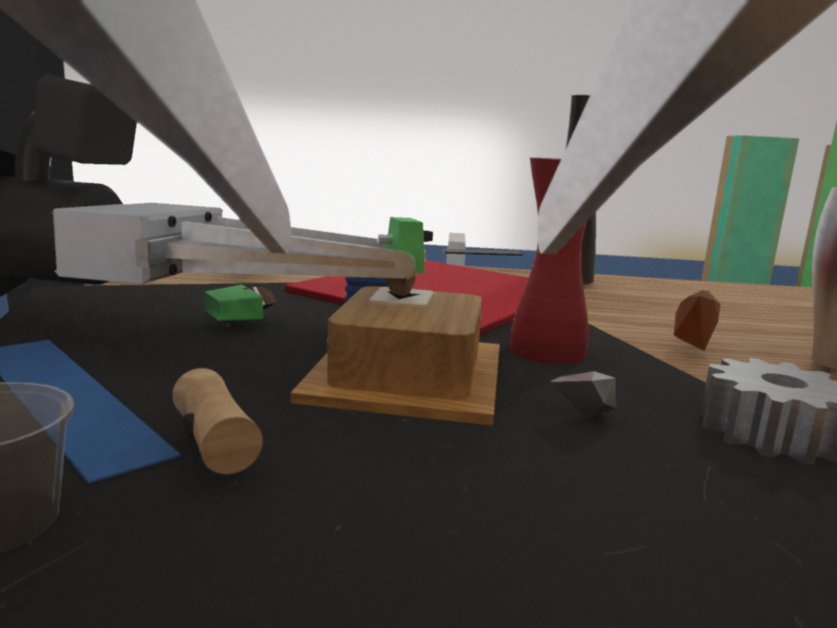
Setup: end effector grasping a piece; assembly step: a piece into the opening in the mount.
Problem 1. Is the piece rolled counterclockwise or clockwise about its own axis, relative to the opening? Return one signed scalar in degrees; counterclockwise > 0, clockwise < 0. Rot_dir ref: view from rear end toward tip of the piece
22
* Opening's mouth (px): (402, 294)
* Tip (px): (401, 294)
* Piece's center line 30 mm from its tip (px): (405, 225)
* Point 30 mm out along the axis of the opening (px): (405, 226)
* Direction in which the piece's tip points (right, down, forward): [-0.06, 0.97, 0.23]
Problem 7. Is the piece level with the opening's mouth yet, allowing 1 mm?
Yes
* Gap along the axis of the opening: 0.3 mm
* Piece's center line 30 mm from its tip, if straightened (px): (404, 225)
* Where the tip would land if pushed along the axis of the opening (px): (401, 294)
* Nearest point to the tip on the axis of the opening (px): (402, 294)
